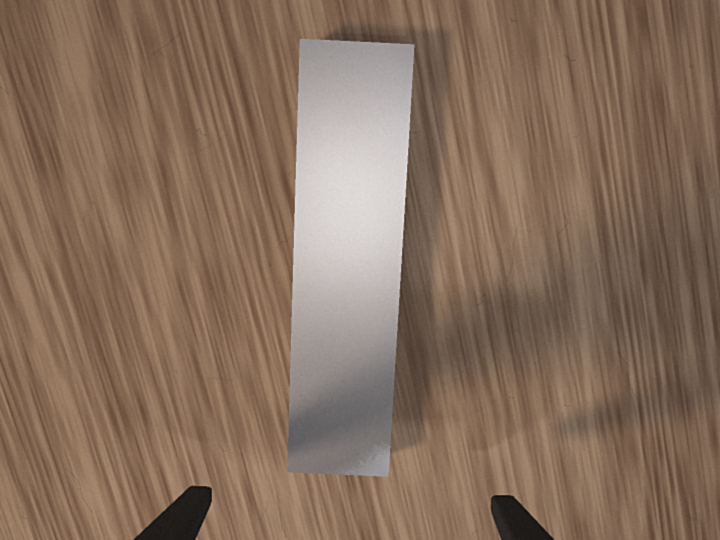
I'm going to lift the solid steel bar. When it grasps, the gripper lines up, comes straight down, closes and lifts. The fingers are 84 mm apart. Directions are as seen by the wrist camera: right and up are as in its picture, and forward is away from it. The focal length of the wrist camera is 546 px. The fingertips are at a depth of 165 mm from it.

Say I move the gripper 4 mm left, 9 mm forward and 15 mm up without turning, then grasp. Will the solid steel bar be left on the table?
Yes
